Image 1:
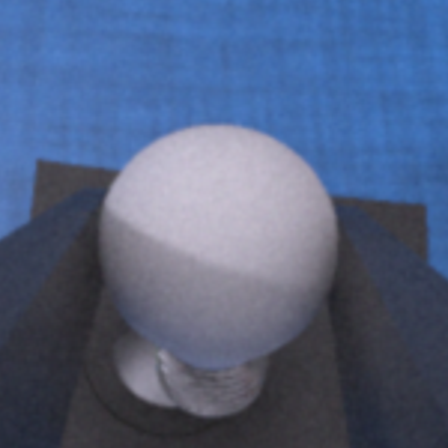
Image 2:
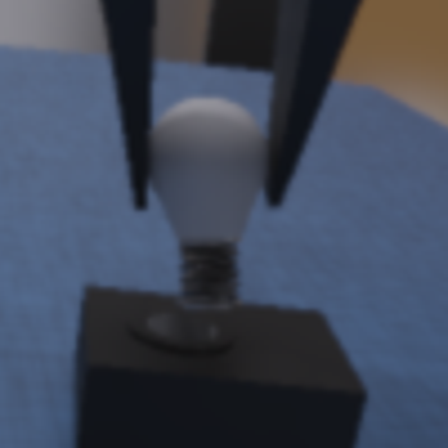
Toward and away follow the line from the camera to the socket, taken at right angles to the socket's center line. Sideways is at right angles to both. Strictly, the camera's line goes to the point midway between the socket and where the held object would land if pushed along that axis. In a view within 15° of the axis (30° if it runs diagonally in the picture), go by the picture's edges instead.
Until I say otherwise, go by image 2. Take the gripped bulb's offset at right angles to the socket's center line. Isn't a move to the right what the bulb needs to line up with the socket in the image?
No

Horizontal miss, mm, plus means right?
5.0 mm

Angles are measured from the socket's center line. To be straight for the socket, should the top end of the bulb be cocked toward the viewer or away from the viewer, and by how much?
Toward the viewer, 12.1°

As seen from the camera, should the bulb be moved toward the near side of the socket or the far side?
far

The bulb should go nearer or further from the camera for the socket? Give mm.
Further, 3.2 mm.

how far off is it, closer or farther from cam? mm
closer, 3.2 mm

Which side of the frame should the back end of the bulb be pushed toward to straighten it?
Right

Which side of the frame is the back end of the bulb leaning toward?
Left

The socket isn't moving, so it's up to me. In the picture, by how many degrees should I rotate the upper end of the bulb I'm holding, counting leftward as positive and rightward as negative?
-10.2°
